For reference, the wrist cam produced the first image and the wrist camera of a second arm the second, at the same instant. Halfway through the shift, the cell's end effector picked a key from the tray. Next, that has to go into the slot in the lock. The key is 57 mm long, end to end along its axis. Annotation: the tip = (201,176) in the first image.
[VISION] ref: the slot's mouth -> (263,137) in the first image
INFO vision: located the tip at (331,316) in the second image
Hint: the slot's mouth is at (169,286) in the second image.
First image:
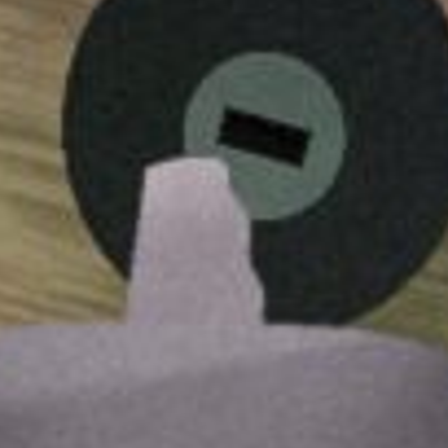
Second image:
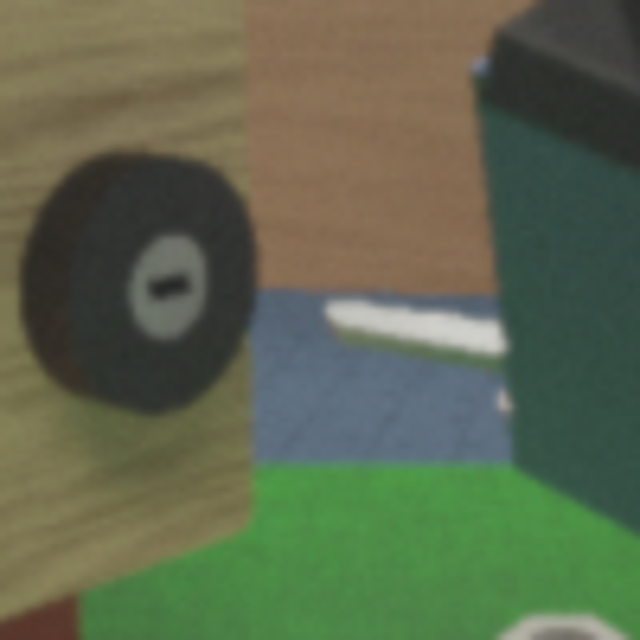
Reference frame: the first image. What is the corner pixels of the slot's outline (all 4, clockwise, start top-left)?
(225,105), (312,131), (302,169), (215,143)
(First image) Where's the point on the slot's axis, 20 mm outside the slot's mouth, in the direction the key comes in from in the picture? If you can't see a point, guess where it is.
(231,176)
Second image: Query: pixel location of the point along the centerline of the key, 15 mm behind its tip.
(453,338)
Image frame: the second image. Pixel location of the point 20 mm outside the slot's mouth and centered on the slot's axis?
(293,310)
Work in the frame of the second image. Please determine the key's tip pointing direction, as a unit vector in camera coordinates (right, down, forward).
[-0.76, -0.09, 0.65]
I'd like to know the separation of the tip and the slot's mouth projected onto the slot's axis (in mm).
26.6 mm
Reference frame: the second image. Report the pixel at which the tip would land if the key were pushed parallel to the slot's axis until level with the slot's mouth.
(162,283)
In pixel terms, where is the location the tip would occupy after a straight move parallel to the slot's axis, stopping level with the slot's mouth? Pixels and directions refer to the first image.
(250,125)
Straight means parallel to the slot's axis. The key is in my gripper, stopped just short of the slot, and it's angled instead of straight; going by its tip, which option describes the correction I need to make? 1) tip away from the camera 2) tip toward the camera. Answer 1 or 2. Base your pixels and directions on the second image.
1
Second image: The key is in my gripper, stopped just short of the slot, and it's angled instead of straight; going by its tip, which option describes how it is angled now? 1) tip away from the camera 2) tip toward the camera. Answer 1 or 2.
2
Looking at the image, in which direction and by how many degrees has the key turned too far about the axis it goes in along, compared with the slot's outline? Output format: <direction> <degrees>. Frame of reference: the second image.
counterclockwise 13.3
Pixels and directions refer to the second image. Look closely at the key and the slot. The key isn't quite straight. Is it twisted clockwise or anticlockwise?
anticlockwise
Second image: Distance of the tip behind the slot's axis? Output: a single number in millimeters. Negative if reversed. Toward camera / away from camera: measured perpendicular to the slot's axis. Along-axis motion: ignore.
-1.3
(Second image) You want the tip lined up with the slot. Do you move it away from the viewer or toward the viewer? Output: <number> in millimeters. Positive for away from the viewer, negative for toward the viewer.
1.3
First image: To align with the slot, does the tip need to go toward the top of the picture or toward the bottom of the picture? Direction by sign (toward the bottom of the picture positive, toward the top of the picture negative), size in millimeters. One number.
0.9
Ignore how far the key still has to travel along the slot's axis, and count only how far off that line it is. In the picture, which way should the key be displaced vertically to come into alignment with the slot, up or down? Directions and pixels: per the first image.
Down
